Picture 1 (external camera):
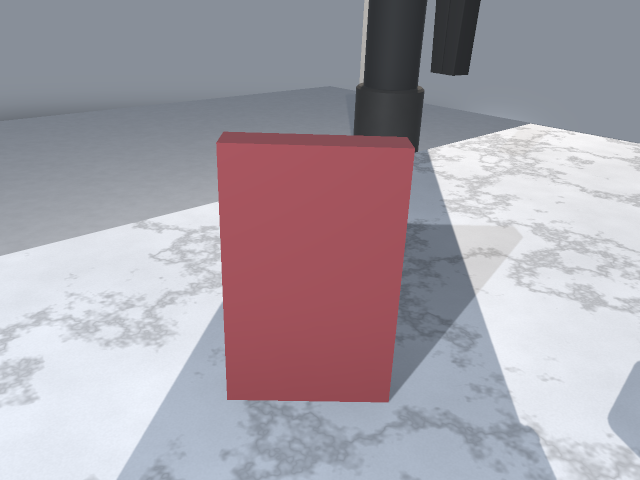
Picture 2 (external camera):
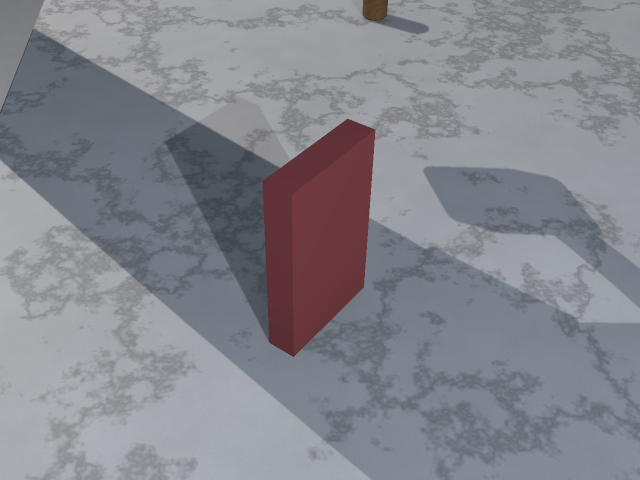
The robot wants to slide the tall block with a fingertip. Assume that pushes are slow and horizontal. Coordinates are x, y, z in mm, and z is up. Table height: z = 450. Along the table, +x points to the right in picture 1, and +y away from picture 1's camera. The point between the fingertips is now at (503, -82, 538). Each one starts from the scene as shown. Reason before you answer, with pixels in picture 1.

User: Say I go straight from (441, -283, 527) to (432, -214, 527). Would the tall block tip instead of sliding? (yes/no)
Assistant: Center of mass: (311, 276)
Path: (349, 242) to (308, 153)
The push is 77 mm up, and the edge of the base is 7 mm past the center of mass.
Tipping takes table friction over about 0.1, and most tables have more.
Answer: yes

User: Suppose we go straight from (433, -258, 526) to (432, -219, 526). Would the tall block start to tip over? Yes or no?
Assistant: Center of mass: (311, 276)
Path: (311, 203) to (311, 160)
The push is 76 mm up, and the edge of the base is 7 mm past the center of mass.
Tipping takes table friction over about 0.1, and most tables have more.
Answer: Yes
